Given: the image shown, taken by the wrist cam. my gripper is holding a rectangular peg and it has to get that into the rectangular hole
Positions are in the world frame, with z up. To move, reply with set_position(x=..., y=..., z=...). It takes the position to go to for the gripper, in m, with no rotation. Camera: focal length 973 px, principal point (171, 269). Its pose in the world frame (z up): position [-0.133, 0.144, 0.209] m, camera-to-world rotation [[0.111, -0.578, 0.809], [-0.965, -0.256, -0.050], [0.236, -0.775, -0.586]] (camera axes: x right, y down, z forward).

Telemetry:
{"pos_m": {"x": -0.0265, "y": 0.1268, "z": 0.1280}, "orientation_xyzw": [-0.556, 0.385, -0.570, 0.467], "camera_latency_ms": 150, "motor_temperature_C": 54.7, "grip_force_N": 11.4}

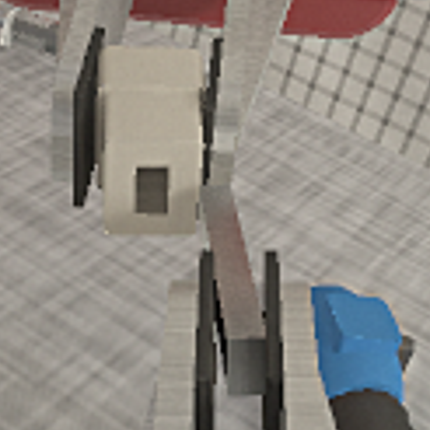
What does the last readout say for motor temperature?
54.7 C
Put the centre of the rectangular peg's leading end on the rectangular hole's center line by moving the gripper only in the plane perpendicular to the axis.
set_position(x=-0.0283, y=0.1371, z=0.1287)
